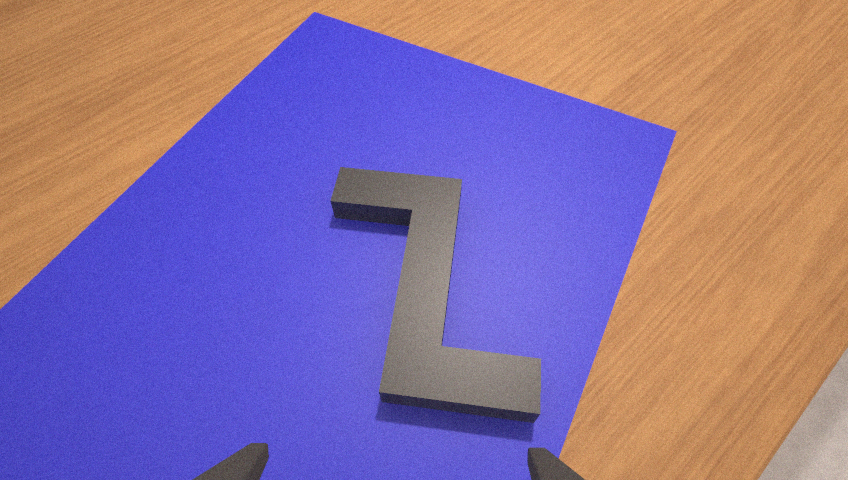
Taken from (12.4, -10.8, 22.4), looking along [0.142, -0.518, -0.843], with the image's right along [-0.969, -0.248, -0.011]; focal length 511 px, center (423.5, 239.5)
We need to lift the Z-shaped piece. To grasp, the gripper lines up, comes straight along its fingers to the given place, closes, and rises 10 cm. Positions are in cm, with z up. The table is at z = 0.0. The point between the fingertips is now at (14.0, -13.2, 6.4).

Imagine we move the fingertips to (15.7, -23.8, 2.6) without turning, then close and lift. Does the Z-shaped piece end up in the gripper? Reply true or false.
false

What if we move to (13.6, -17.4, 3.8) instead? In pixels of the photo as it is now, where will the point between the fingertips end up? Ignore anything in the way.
(442, 355)
